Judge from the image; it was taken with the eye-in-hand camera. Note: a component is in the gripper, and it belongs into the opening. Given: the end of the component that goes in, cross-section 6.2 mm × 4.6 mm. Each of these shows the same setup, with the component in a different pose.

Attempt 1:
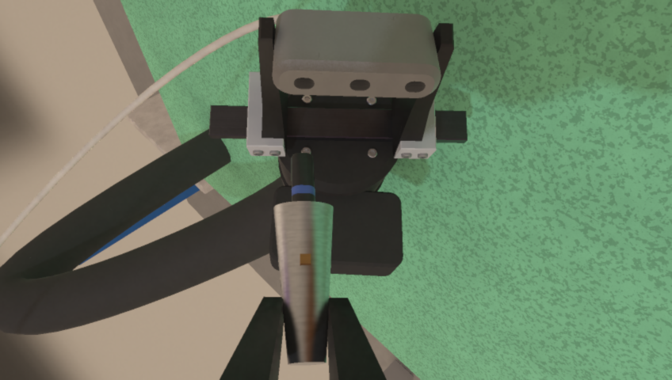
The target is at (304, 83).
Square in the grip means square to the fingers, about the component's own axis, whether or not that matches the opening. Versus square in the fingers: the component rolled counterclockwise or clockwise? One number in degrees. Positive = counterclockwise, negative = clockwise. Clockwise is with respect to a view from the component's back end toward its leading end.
-2
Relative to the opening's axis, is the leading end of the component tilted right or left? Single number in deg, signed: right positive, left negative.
-2
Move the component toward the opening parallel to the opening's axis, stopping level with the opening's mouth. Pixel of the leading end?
(304, 80)

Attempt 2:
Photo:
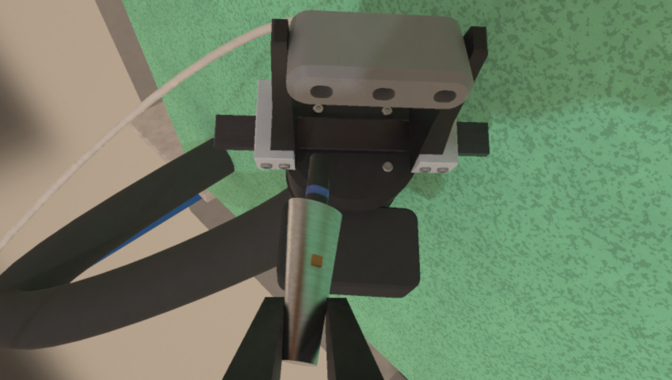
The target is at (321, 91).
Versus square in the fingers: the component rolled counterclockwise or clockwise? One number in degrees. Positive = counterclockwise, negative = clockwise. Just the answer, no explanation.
-28
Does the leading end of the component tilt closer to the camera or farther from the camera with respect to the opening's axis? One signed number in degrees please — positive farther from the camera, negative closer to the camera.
0
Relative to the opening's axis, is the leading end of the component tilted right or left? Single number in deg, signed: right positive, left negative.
5
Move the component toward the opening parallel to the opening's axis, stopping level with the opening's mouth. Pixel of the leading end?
(321, 113)

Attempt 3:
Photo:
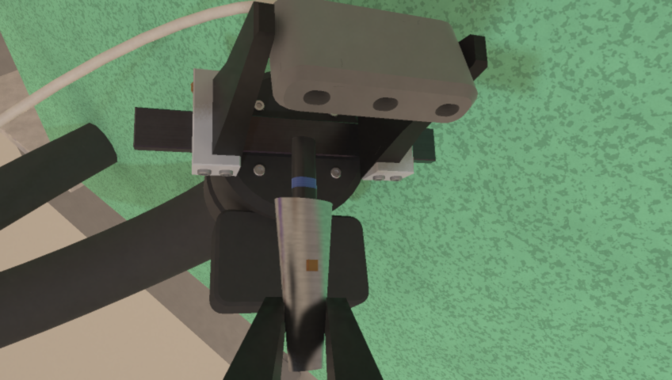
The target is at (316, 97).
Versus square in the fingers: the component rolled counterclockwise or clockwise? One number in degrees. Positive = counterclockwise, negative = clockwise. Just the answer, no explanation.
-29
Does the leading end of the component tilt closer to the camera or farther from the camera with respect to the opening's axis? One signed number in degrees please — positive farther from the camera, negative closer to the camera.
-15
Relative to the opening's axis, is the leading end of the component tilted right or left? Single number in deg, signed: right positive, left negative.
7
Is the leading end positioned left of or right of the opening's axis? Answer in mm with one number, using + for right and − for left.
-5
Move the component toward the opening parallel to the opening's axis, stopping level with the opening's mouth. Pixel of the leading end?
(302, 129)

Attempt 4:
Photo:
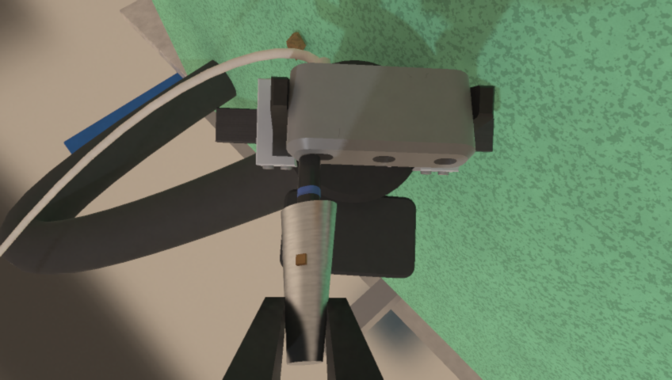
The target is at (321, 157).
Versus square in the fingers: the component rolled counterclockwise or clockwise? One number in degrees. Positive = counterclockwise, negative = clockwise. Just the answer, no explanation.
24
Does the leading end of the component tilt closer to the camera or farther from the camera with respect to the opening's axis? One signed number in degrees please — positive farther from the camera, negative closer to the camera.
14
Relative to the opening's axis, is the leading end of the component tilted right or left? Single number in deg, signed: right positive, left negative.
-1
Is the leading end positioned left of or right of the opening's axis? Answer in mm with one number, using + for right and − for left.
-3
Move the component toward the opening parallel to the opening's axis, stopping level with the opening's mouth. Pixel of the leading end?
(309, 156)

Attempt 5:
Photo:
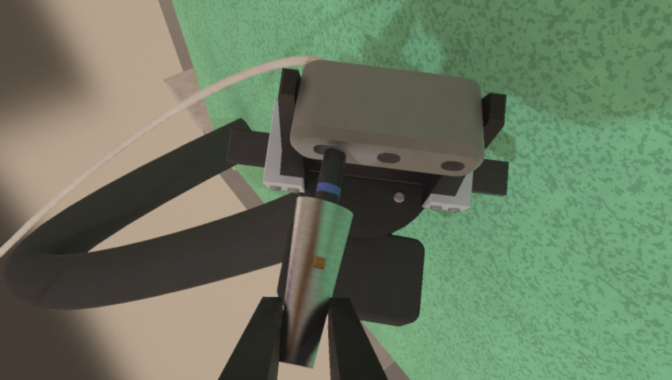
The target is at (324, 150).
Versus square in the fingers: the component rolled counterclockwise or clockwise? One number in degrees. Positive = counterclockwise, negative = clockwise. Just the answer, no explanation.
-20
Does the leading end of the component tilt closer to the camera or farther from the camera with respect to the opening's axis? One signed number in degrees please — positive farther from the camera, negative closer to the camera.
-2
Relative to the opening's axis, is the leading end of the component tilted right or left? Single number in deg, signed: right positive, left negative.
3
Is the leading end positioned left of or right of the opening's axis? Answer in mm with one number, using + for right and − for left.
3
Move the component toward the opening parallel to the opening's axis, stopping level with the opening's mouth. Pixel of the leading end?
(336, 149)

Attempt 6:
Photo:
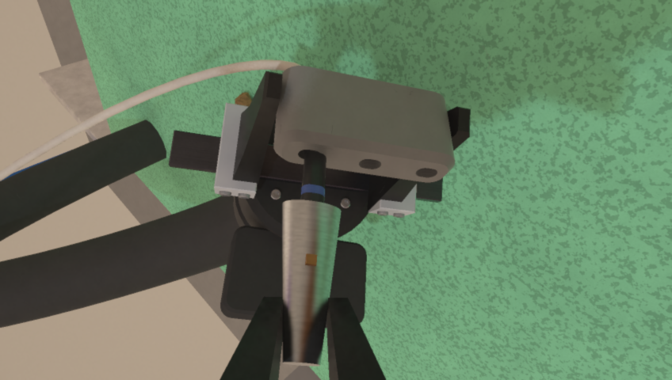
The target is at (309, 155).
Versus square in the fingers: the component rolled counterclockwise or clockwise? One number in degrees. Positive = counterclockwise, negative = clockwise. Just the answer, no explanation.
-11
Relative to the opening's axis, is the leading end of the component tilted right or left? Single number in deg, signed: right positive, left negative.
2
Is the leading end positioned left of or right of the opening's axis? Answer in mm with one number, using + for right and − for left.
2
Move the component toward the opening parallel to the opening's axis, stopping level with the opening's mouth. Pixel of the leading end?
(315, 155)

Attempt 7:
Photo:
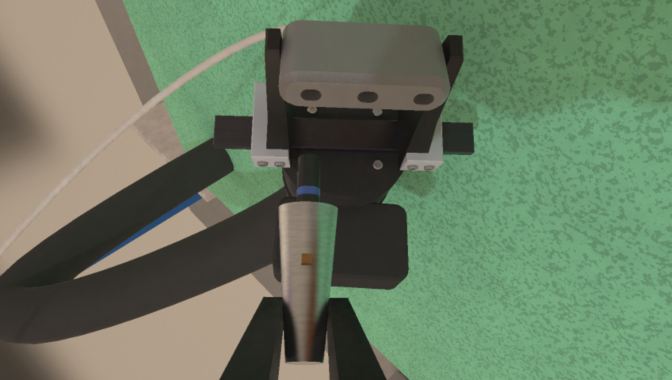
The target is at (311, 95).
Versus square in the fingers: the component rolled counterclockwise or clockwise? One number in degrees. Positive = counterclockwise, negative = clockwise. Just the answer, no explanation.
0
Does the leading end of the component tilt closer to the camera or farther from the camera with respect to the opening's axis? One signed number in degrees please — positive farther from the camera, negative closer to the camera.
0
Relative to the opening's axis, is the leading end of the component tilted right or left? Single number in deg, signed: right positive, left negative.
0
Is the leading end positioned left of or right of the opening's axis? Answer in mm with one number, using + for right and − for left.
0
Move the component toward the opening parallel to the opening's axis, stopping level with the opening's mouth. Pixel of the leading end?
(311, 95)

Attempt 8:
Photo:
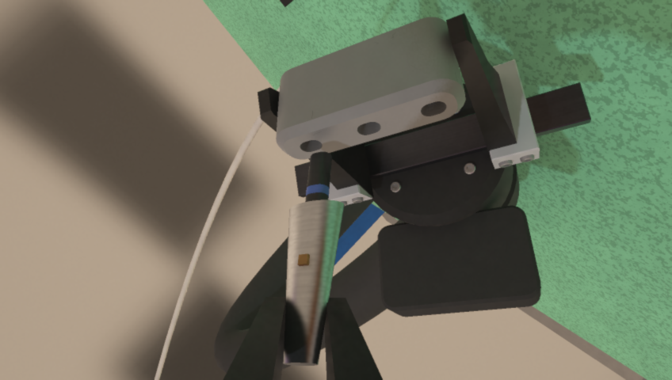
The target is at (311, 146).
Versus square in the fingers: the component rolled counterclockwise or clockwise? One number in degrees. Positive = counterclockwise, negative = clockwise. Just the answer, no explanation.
28
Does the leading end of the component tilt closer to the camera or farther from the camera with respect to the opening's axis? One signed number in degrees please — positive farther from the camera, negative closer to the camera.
-2
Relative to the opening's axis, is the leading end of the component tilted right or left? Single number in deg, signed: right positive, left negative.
4
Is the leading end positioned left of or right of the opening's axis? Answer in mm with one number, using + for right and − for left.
3
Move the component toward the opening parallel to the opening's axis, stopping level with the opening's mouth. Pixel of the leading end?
(321, 143)
